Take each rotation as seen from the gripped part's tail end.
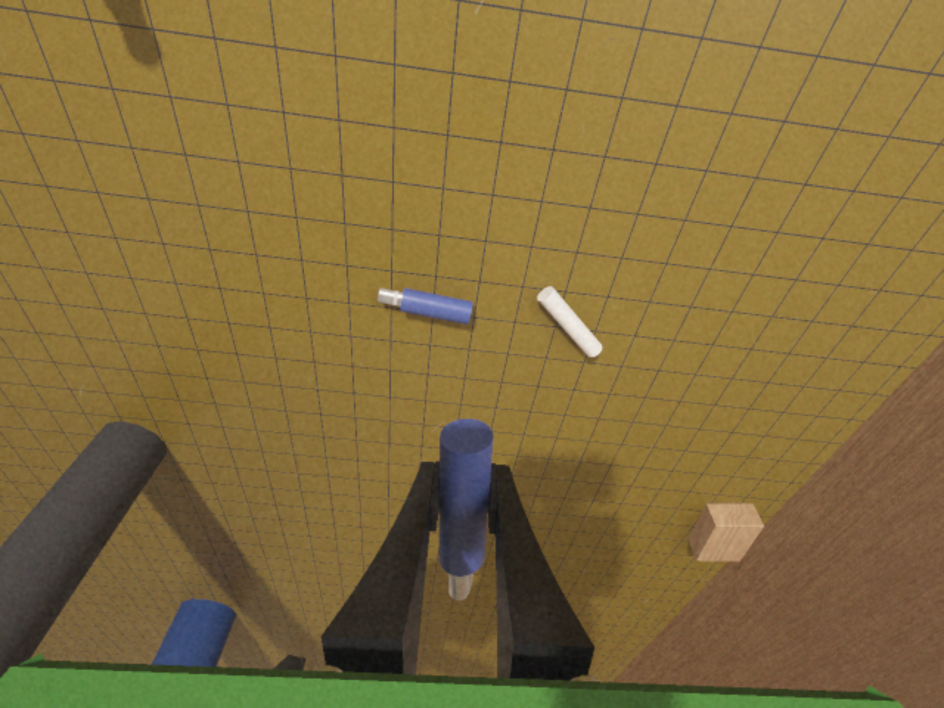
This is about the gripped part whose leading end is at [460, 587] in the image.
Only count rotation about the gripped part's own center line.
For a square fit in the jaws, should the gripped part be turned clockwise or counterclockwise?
counterclockwise

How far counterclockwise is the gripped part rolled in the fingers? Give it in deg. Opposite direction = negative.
-16
